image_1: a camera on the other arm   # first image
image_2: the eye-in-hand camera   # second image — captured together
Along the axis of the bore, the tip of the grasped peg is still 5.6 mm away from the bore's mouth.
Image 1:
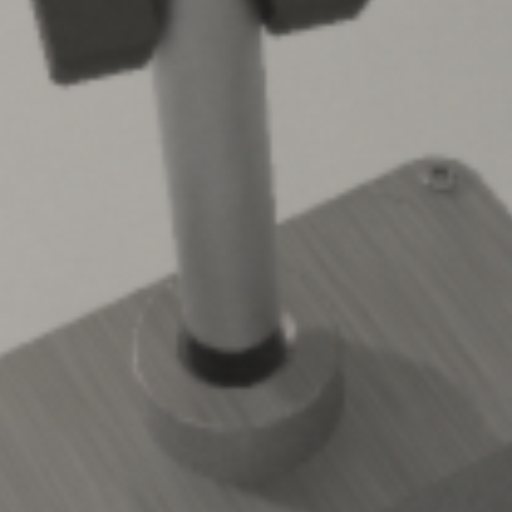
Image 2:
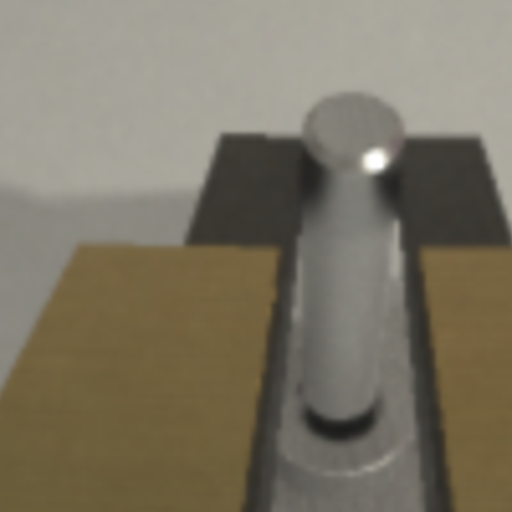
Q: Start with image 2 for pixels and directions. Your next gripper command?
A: It's lined up and straight, so push it straight in.
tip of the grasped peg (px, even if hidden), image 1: (233, 316)
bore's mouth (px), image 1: (236, 341)
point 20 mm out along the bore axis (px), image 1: (225, 246)
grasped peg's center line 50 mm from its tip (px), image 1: (206, 49)
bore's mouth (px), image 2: (338, 404)
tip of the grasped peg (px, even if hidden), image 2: (339, 389)
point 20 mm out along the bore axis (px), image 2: (342, 351)
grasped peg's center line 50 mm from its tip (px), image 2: (347, 231)
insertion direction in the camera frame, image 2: [-0.05, 0.69, 0.72]
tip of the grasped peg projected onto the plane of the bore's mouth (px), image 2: (338, 403)
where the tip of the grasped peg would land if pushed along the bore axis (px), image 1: (236, 341)

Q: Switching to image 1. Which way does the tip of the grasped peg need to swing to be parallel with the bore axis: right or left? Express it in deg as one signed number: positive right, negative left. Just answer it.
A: 0.5

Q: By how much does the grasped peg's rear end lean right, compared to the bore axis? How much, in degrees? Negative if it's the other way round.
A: 0.5
